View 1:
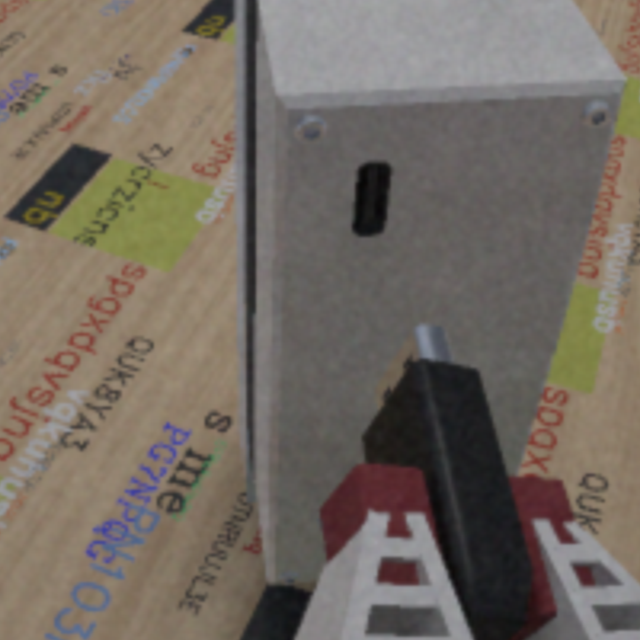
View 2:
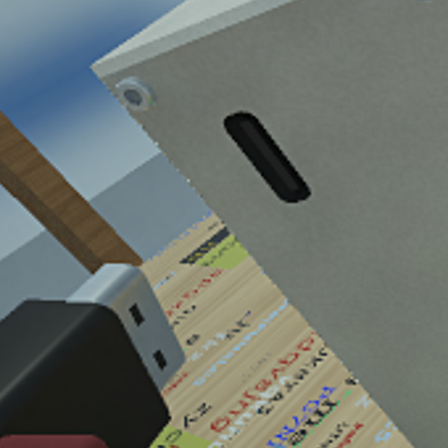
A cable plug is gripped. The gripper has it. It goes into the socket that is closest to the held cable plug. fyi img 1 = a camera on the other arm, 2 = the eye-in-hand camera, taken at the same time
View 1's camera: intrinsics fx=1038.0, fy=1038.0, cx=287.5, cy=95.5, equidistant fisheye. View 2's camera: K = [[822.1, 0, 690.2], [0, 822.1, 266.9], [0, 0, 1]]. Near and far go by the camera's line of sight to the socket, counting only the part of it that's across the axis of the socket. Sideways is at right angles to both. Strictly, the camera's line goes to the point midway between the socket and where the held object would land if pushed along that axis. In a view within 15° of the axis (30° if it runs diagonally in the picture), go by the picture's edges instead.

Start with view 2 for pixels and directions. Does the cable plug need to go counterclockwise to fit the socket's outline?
Yes
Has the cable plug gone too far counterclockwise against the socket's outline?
No
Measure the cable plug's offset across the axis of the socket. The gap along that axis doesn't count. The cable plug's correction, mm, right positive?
-1.1 mm
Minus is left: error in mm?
1.1 mm
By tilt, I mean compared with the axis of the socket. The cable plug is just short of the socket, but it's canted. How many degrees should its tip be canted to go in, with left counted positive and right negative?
+3°
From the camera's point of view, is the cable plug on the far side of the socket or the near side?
The far side
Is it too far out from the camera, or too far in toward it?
Too far out from the camera, 1.0 mm.
